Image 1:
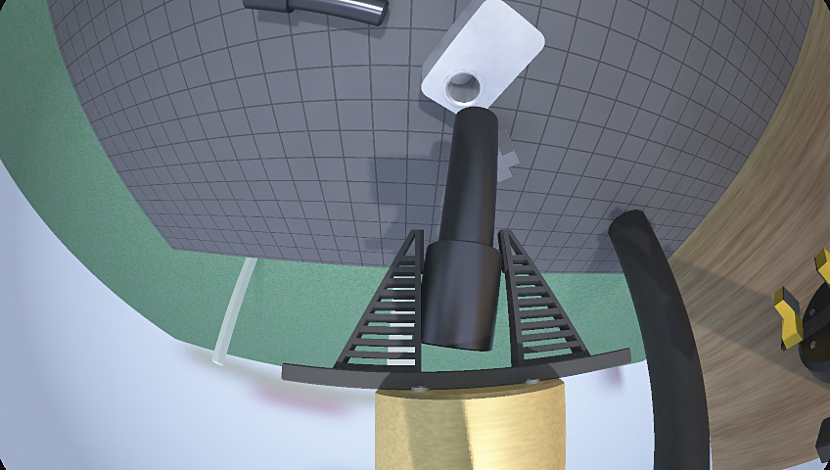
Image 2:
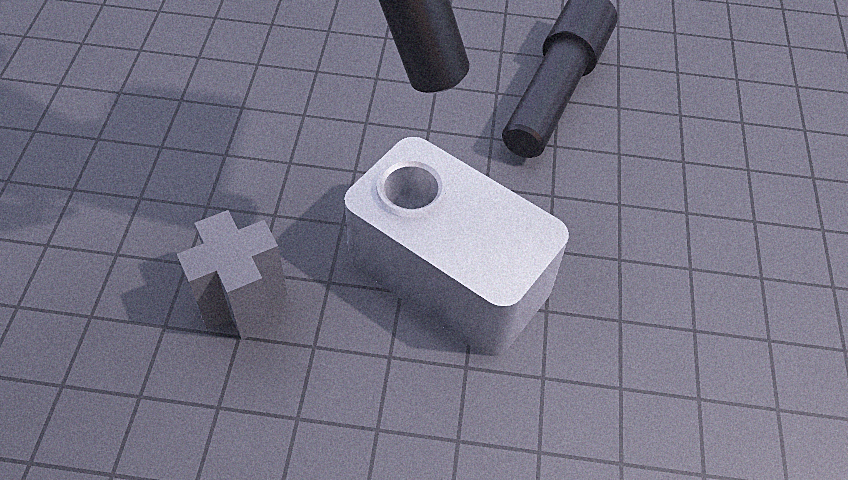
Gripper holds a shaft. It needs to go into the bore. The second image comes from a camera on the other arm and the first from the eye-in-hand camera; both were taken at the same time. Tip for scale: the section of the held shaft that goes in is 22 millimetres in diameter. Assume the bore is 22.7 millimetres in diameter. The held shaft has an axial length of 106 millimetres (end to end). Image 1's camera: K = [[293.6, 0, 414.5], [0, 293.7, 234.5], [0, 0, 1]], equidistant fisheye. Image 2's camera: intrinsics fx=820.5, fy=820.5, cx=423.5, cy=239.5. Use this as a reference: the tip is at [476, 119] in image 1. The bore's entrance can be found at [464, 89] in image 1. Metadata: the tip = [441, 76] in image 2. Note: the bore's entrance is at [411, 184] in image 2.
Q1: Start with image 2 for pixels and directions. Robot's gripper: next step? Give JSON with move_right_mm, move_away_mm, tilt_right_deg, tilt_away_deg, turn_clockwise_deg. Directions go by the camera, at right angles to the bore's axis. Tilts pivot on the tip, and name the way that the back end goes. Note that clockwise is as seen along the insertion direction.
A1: {"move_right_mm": -9.0, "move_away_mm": -0.4, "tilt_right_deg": 19, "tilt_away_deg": -9, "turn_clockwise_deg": 0}
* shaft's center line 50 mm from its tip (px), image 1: [469, 208]
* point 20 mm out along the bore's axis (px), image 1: [467, 101]
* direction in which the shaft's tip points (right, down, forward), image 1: [0.16, -0.93, 0.32]
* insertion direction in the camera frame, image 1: [0.04, -0.77, 0.63]
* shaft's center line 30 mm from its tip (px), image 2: [415, 3]
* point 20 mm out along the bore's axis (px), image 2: [412, 153]
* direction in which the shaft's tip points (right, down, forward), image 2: [0.29, 0.67, 0.68]
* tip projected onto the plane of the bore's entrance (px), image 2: [433, 185]
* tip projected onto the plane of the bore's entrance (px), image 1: [464, 77]
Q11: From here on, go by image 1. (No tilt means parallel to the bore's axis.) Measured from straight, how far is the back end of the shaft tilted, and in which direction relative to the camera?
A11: 17°, away from the camera
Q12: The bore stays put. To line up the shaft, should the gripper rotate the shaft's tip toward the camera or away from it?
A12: Rotate the tip 17° away from the camera.
